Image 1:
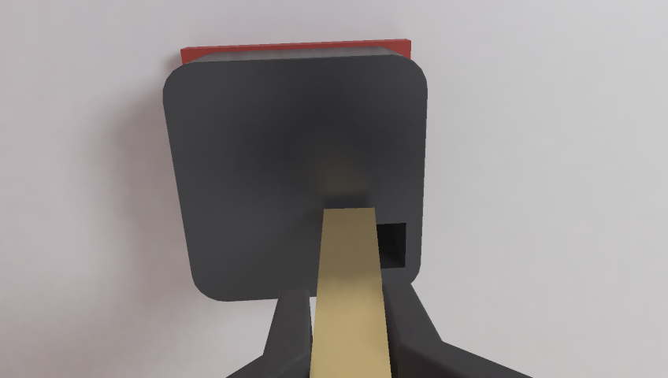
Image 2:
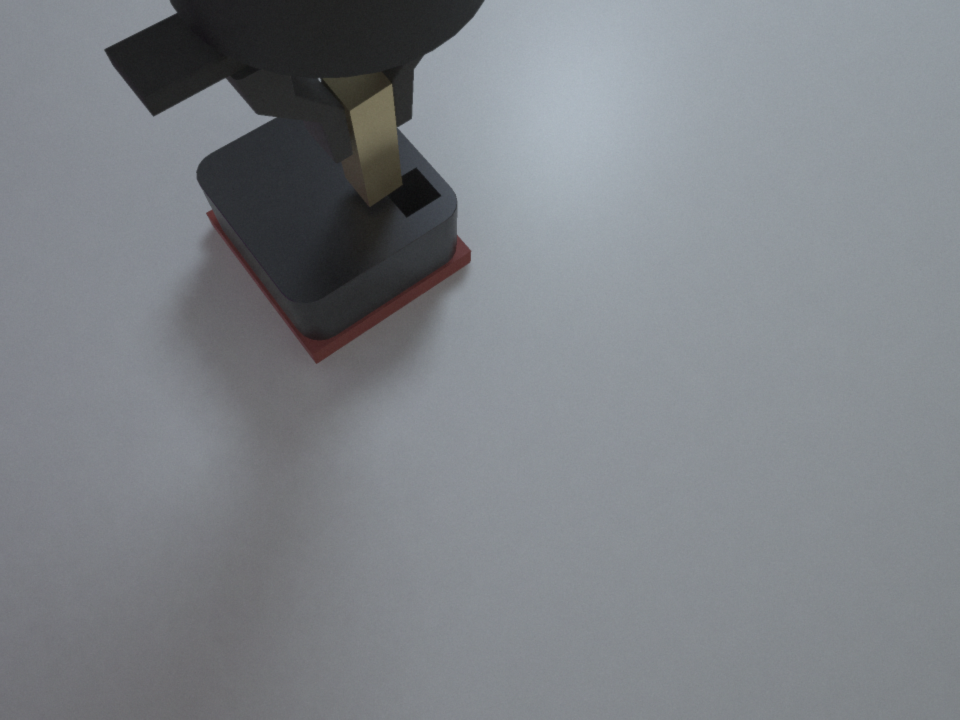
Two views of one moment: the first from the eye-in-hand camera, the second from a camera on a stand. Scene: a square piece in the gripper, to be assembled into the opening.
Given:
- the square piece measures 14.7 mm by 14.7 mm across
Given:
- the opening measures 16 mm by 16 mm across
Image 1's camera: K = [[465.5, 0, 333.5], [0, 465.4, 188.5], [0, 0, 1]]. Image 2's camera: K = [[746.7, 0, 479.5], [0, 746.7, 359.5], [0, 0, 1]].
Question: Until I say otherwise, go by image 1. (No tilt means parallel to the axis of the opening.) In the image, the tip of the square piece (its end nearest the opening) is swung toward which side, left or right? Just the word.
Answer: right
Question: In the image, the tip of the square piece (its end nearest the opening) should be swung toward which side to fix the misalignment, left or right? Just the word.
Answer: left
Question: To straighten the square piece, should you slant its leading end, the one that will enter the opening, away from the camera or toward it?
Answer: away
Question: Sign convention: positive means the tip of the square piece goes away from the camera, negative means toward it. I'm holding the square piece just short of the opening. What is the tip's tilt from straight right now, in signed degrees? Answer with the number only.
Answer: -6.0
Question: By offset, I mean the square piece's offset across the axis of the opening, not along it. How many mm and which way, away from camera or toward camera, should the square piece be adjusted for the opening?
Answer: 11 mm away from the camera.
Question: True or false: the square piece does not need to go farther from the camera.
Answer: False
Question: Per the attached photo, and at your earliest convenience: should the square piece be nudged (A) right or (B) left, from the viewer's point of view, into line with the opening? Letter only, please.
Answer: A
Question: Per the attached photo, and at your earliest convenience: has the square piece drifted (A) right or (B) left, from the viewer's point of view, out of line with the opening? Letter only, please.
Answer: B
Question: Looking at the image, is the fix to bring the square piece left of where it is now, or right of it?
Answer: The fix is to bring it right.
